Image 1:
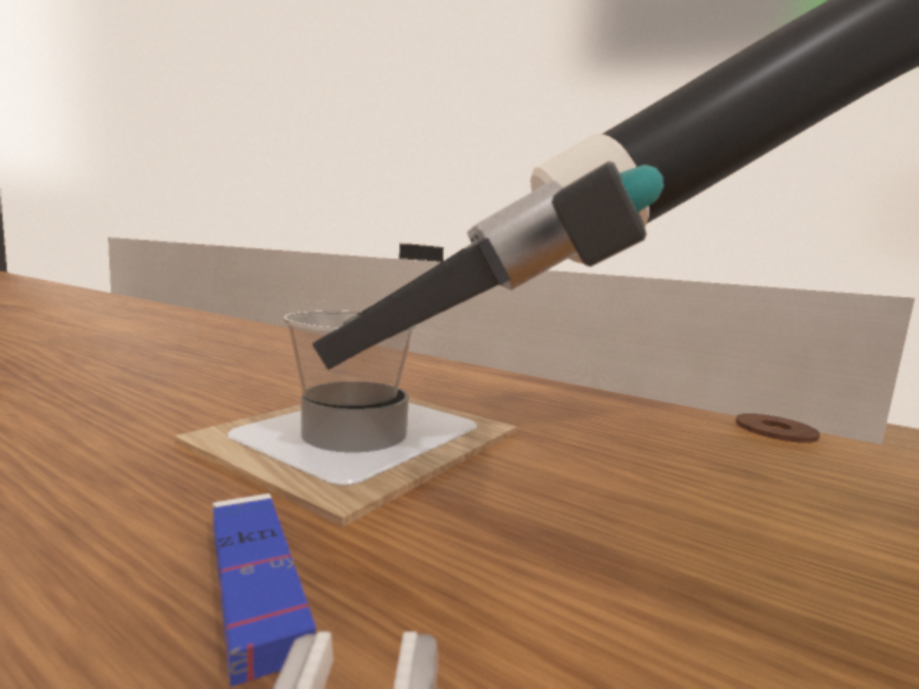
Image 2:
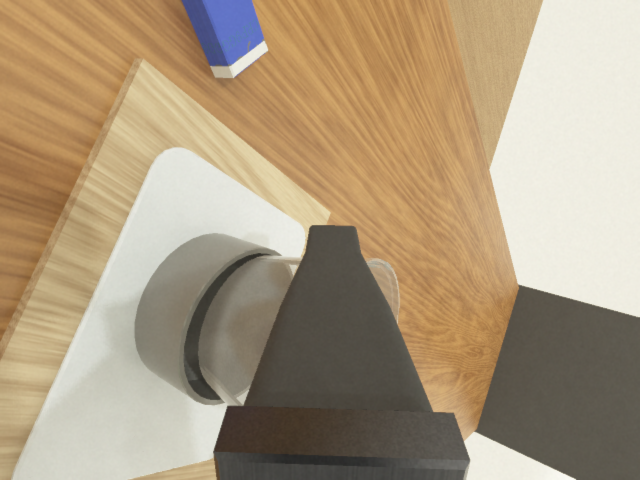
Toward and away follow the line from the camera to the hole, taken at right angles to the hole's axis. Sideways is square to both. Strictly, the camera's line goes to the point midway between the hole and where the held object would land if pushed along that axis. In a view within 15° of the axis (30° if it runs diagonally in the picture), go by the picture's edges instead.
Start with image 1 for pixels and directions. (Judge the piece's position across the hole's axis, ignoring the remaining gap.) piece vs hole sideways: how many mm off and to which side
3 mm, left
